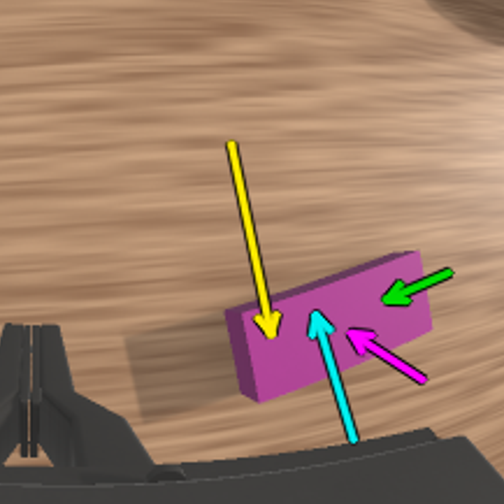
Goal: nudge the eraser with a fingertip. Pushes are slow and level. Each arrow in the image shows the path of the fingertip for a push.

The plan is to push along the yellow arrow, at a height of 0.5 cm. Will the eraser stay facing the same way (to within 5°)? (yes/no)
no
